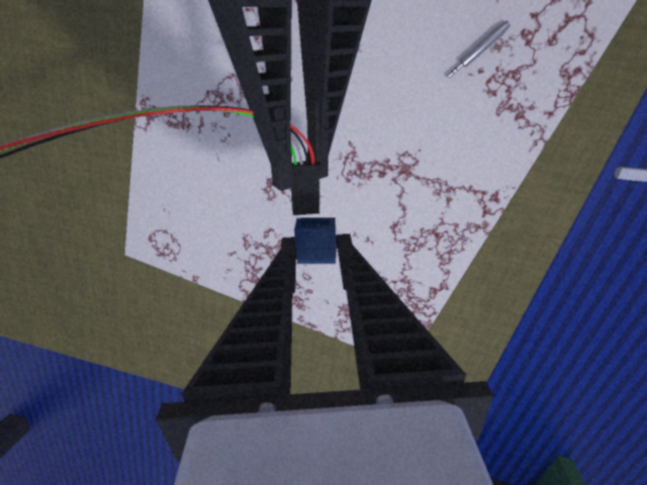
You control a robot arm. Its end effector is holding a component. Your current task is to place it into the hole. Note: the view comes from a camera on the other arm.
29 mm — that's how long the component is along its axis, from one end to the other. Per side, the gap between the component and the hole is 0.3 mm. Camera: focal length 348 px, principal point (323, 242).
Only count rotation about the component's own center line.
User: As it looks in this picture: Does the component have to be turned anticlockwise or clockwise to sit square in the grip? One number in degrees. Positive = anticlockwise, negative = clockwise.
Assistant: 28.1
